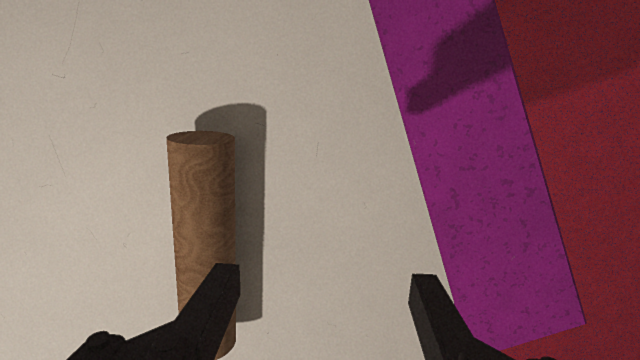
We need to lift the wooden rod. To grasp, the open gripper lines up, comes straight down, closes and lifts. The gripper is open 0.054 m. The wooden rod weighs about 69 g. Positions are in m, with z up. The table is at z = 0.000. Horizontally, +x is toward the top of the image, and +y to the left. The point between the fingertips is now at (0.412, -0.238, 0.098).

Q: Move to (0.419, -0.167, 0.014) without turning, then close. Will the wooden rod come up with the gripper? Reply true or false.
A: true

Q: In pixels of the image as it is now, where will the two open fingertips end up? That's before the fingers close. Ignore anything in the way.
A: (149, 177) and (247, 181)

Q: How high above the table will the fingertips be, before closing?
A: 0.014 m

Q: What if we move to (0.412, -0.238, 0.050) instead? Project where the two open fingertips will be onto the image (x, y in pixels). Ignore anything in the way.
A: (267, 216) and (388, 222)

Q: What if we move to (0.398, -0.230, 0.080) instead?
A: (234, 284) and (375, 291)

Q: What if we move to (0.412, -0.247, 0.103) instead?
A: (265, 291) and (443, 301)
